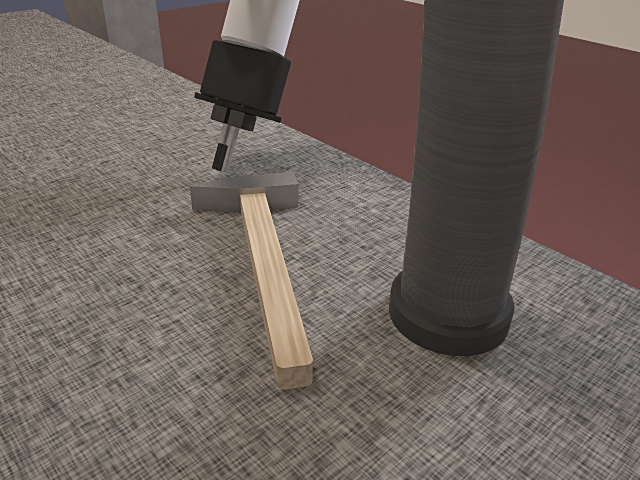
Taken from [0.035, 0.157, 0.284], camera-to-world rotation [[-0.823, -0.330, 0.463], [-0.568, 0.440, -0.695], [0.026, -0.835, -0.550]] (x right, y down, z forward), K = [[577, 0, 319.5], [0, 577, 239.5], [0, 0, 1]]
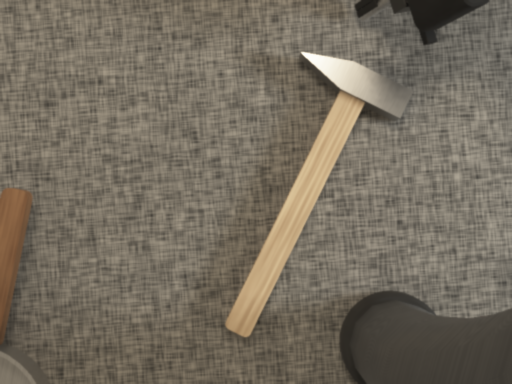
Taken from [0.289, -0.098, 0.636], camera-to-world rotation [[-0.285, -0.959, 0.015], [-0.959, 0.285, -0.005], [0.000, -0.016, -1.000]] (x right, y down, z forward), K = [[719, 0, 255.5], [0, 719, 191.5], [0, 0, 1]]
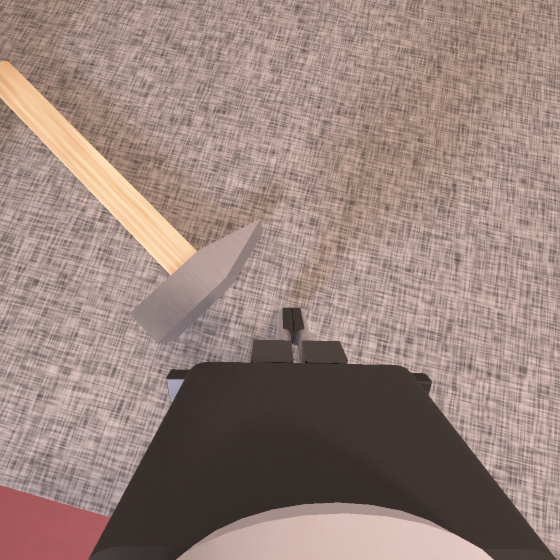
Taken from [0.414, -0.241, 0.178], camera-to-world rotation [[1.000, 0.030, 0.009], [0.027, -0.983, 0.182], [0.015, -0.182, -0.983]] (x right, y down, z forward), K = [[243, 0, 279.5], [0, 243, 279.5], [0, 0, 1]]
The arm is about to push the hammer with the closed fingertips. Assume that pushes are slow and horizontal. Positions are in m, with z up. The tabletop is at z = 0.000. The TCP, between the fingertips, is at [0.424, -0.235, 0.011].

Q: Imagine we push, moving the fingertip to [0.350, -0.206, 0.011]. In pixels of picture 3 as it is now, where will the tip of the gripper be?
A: [186, 271]

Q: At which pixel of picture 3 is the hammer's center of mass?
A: [184, 268]

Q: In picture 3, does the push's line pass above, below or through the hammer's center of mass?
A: Through it

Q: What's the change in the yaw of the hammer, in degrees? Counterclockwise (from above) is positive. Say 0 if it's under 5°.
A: 0
